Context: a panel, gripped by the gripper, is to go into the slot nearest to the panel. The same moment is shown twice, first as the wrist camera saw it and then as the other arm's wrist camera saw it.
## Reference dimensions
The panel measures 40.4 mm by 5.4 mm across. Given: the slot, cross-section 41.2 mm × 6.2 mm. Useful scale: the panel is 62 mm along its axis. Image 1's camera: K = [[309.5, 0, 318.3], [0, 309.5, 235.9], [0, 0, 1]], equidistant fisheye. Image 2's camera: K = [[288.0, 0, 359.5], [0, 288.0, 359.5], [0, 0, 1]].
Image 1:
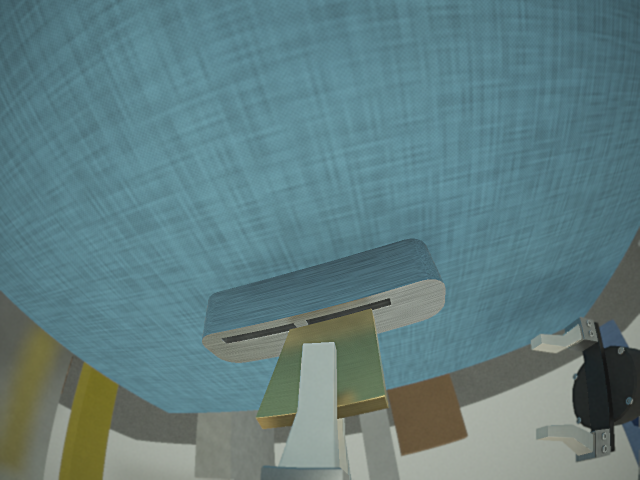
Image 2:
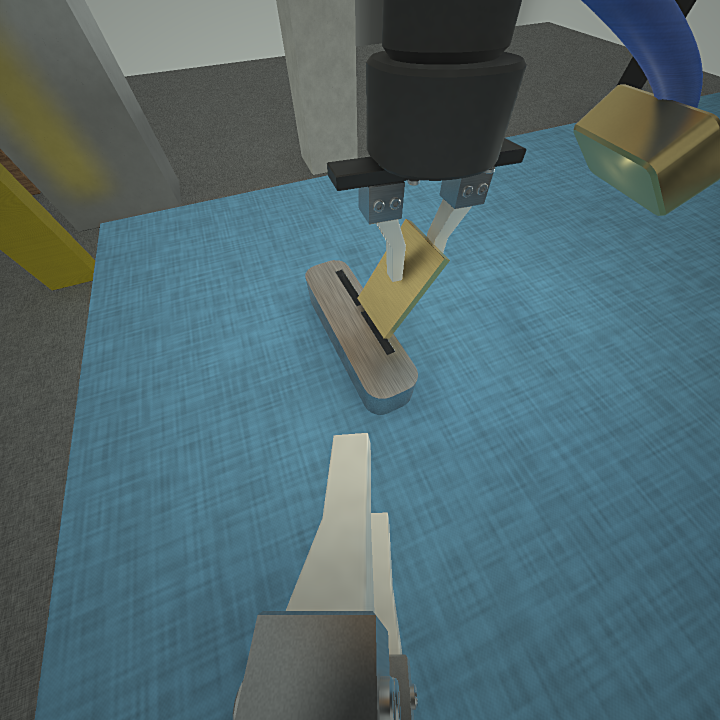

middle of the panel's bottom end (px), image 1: (331, 324)
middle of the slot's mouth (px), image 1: (348, 313)
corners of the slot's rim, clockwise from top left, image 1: (305, 320), (389, 298), (391, 305), (309, 326)
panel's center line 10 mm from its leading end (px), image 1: (330, 334)
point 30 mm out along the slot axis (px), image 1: (359, 370)
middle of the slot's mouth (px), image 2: (377, 331)
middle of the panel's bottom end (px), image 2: (372, 317)
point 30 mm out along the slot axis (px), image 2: (379, 301)
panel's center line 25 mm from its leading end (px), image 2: (391, 289)
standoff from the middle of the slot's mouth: 4.2 mm
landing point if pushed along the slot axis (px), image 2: (372, 321)
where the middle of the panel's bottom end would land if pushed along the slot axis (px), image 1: (330, 317)
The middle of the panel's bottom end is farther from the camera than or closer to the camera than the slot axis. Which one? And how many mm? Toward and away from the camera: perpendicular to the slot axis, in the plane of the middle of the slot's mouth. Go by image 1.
0.6 mm farther
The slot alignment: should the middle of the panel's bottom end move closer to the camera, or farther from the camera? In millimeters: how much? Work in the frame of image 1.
0.6 mm closer
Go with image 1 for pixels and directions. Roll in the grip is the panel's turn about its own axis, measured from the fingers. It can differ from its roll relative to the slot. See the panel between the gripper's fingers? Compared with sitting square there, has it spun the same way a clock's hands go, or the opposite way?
It has spun the opposite way to a clock's hands, by 11°.
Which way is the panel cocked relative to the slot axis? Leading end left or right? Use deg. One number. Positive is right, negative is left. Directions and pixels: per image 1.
+6
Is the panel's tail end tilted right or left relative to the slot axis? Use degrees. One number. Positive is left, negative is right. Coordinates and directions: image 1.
+6
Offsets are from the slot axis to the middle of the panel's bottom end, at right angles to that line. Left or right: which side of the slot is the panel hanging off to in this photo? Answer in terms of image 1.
left
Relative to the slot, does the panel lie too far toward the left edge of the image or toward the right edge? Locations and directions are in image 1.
It lies too far toward the left edge.
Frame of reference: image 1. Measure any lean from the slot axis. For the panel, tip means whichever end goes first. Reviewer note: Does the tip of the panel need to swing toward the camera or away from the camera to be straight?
The tip needs to swing 32° toward the camera.
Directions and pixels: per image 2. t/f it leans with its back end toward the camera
false
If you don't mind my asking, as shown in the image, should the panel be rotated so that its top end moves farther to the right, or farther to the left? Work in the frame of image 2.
Its top end should move 28° farther to the left.
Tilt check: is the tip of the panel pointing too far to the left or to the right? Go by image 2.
left
